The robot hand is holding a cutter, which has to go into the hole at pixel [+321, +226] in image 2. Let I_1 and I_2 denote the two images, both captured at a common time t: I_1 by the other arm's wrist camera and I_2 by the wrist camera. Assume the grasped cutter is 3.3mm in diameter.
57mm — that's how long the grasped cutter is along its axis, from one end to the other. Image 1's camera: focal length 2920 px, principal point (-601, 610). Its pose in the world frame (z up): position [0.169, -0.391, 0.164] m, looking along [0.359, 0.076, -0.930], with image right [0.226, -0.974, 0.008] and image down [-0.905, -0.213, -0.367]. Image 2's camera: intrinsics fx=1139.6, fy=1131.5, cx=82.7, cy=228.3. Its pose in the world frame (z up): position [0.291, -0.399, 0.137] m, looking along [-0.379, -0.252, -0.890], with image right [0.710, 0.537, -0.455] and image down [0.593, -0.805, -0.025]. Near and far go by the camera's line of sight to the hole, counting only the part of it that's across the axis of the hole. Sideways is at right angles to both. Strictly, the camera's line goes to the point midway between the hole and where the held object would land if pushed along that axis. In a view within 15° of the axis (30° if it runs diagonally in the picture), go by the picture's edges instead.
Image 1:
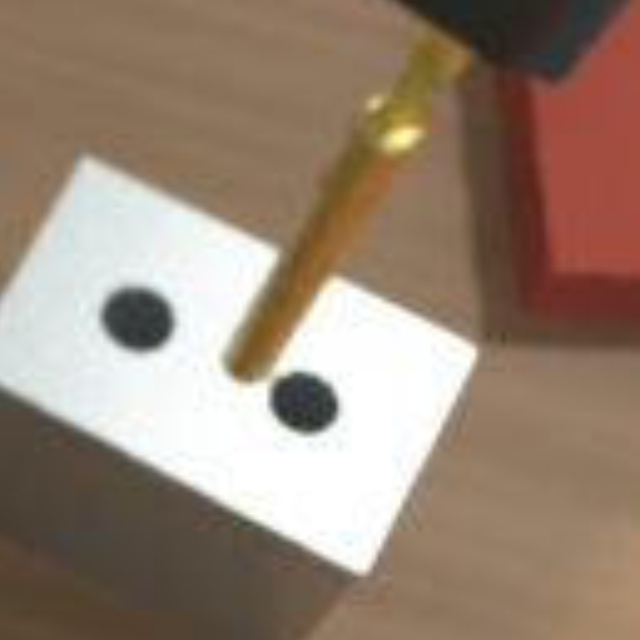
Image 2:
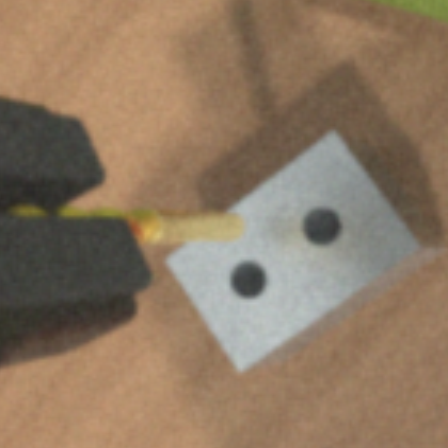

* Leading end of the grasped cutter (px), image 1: (245, 365)
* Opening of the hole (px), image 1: (138, 319)
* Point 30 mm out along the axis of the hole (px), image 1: (279, 52)
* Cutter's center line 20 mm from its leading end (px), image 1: (356, 180)
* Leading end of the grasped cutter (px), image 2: (232, 226)
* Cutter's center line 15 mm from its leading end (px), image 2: (186, 226)
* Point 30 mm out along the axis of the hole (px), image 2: (236, 217)
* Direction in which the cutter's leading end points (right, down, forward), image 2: [0.43, 0.00, 0.90]
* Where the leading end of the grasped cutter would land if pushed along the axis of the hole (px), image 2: (255, 228)
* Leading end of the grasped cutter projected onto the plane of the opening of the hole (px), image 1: (206, 427)
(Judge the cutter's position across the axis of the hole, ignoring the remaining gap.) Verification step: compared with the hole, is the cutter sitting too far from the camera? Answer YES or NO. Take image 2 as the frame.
YES
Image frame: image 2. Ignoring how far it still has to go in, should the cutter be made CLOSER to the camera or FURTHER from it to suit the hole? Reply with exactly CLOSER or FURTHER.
CLOSER
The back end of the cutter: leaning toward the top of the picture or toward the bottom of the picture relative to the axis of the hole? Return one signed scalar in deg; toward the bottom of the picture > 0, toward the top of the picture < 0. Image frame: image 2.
1.3
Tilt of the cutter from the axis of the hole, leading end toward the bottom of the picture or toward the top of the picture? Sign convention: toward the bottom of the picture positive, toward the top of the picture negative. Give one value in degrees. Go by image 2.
-1.3
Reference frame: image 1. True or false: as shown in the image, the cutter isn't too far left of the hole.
True
